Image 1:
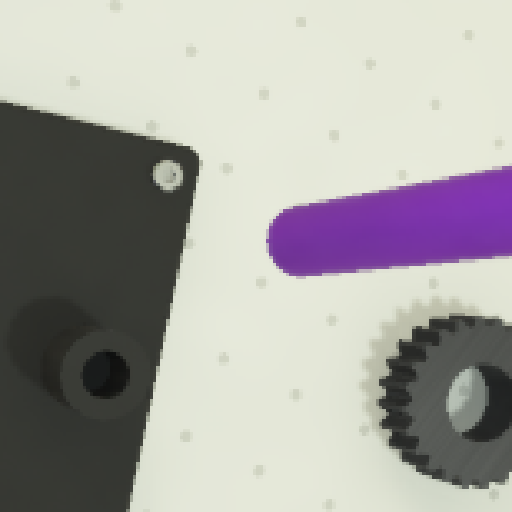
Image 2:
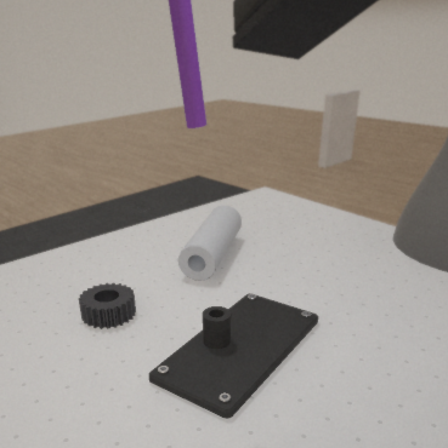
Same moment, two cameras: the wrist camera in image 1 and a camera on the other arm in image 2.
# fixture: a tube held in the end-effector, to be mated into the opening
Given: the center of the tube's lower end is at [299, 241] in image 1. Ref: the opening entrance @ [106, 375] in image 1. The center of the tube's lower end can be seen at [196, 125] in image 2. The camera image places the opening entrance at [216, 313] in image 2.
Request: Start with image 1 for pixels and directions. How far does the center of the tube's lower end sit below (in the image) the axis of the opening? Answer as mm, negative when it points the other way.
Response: -19.7
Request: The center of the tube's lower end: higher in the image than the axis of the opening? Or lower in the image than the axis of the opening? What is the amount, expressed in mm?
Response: higher, 19.7 mm
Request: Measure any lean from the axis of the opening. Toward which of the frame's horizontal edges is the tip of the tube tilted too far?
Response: Toward the bottom edge
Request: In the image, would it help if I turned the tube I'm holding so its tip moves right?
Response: Yes
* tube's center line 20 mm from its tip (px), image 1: [400, 227]
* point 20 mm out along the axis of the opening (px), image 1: [139, 386]
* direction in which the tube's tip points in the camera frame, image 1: [-0.52, 0.06, 0.85]
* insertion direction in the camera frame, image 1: [-0.43, 0.00, 0.90]
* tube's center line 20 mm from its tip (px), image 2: [188, 61]
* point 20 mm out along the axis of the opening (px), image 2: [216, 275]
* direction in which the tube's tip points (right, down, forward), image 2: [0.14, 0.85, 0.50]
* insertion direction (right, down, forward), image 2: [0.03, 0.87, 0.50]
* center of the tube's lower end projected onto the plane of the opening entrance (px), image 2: [201, 336]
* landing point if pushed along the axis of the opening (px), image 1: [99, 241]
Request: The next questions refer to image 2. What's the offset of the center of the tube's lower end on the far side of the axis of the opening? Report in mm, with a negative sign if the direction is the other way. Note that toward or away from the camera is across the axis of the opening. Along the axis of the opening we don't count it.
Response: -18.5
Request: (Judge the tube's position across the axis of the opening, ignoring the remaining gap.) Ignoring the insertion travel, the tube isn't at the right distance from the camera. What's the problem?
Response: It's too close to the camera.
